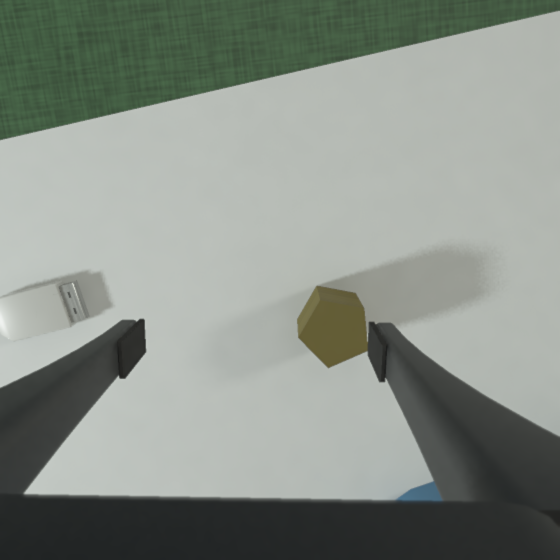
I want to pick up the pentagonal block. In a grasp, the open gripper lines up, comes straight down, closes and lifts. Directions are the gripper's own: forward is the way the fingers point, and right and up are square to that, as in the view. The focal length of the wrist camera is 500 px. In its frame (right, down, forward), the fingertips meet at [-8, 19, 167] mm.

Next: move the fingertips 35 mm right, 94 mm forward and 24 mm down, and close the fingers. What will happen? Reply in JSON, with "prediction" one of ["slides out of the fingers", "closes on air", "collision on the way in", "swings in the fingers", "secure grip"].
{"prediction": "secure grip"}
